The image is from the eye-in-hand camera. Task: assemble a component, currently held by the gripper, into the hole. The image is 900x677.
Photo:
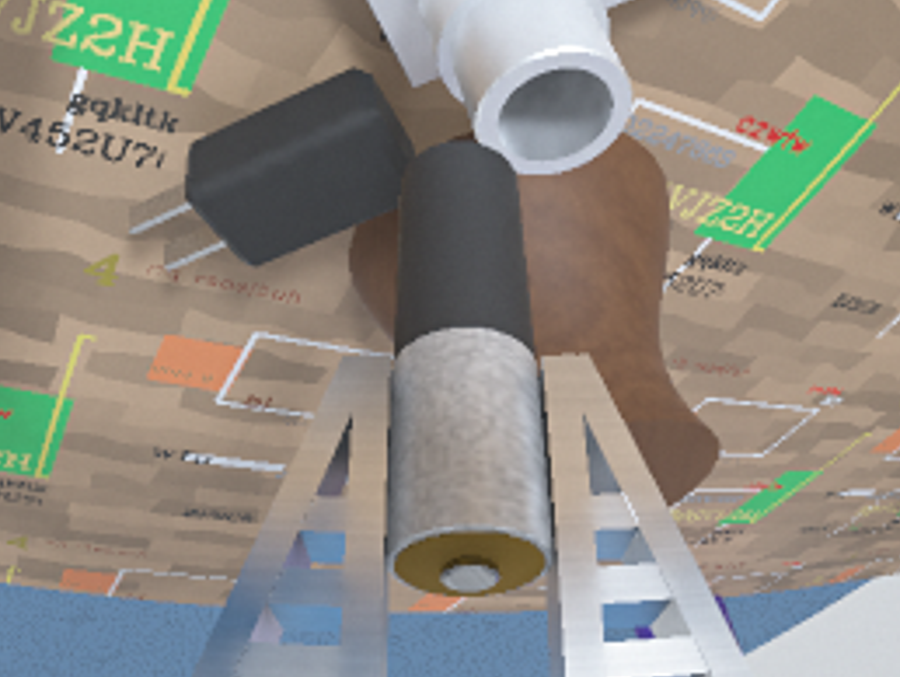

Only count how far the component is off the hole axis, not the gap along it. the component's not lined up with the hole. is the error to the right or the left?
to the left
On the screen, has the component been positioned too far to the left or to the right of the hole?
It has been positioned too far to the left.
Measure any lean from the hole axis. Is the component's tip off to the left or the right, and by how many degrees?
The right, 9°
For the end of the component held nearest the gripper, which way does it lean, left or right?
left
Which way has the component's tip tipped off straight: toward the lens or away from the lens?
Away from the lens, by 7°.
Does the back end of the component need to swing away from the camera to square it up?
Yes
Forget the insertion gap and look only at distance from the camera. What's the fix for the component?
Move it away from the camera.
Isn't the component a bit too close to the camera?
Yes
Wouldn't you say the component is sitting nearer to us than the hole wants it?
Yes
